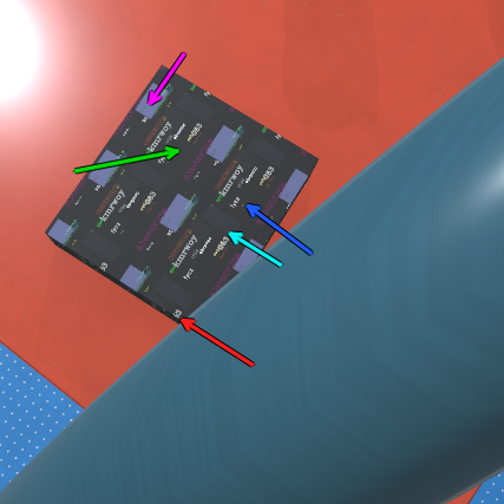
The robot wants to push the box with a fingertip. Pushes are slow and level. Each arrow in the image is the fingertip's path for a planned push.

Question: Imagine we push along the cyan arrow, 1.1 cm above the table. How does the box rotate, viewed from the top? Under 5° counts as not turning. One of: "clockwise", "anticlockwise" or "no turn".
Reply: no turn
